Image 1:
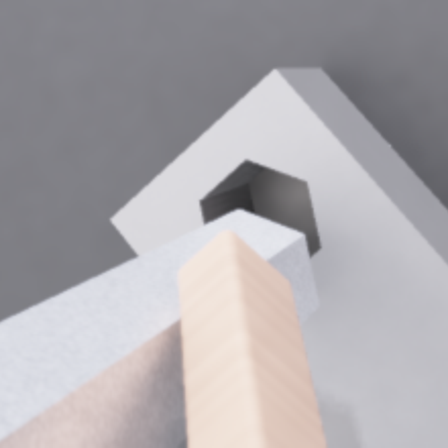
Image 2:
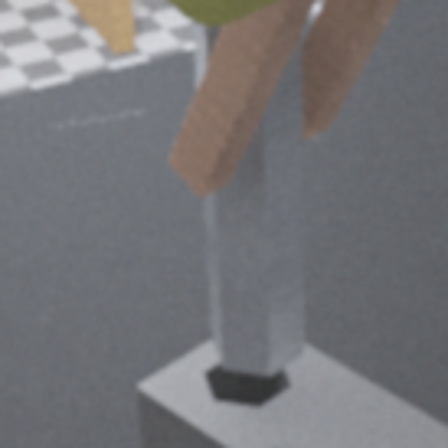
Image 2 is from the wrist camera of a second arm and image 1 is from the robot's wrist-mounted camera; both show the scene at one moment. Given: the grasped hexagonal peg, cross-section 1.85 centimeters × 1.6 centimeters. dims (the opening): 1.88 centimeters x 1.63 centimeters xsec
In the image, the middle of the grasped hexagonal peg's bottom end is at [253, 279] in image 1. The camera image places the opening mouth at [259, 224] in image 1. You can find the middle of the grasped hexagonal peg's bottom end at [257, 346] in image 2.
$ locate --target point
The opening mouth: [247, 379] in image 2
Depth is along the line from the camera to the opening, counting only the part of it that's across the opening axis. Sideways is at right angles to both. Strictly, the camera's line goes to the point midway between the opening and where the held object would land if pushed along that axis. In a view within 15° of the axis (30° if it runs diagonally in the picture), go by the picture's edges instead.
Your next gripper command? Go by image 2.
Move the grasped hexagonal peg 2.3 mm left and 5.6 mm farther from the camera. Then slide it straight in.
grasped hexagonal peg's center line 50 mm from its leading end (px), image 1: [126, 368]
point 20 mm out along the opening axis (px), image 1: [222, 242]
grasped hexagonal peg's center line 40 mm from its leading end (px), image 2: [251, 169]
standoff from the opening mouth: 12.6 mm
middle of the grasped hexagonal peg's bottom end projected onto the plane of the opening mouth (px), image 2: [259, 396]
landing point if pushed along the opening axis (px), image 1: [274, 265]
